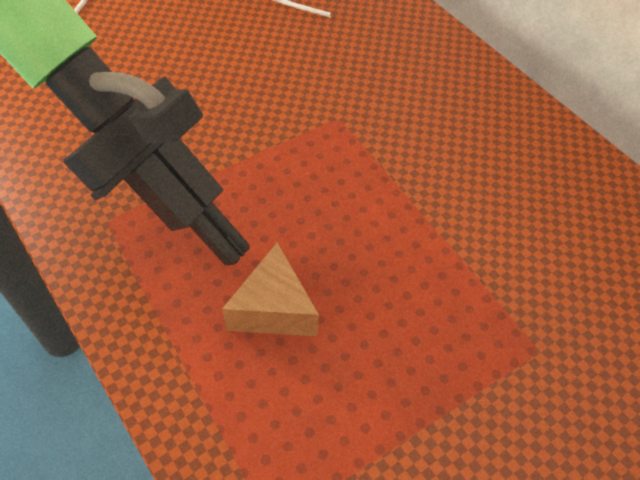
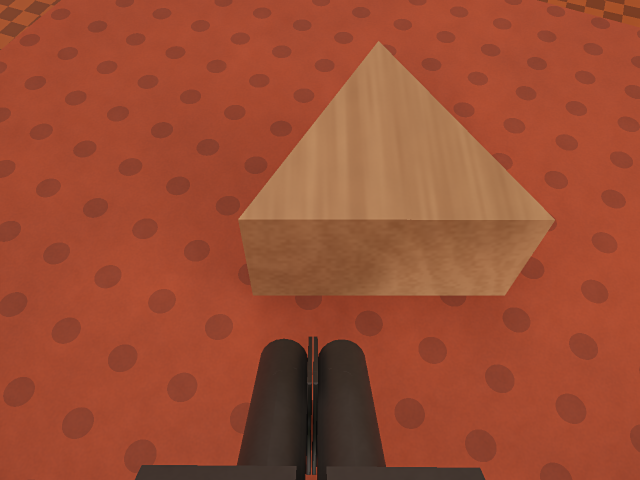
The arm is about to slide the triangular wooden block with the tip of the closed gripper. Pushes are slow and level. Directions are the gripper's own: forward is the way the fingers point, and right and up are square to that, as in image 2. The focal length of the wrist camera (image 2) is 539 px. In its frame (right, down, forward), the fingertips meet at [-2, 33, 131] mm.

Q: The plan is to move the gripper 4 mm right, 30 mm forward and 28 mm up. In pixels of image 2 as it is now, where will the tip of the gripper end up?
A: [329, 236]

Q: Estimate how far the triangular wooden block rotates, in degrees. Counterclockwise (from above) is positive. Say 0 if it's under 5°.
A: -17

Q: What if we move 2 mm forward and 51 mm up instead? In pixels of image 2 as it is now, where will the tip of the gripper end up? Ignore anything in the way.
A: [315, 166]

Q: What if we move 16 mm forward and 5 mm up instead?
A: [313, 331]

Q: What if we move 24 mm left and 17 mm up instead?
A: [212, 311]

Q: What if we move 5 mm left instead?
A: [292, 376]
